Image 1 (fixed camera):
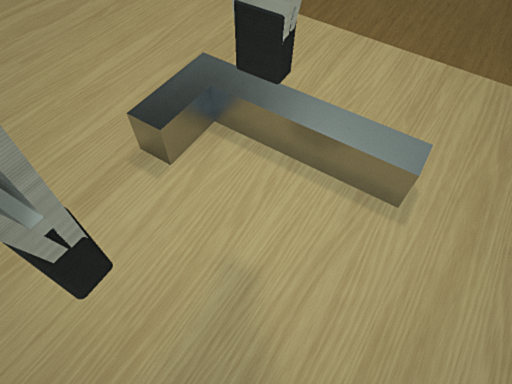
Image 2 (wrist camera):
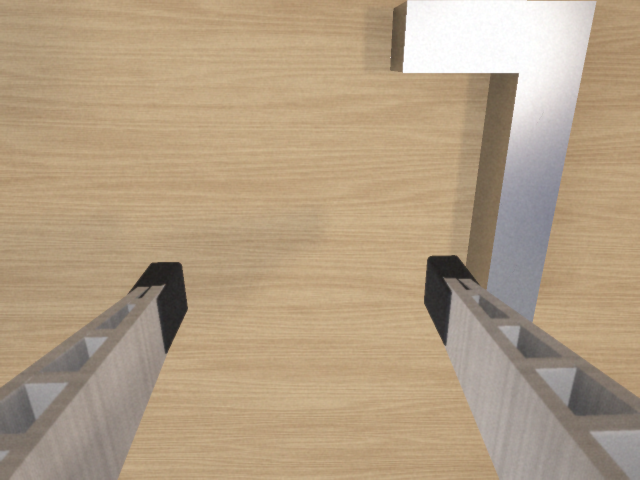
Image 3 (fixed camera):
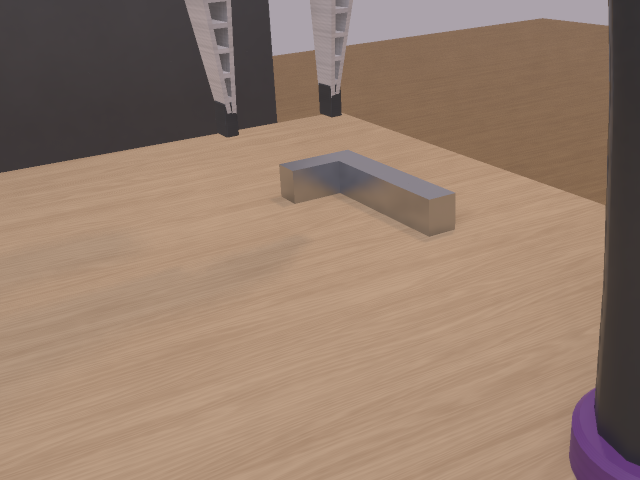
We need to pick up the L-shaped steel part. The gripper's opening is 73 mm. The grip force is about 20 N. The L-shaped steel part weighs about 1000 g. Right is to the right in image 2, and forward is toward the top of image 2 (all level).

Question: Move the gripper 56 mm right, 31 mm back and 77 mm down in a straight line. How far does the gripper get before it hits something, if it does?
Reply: About 74 mm
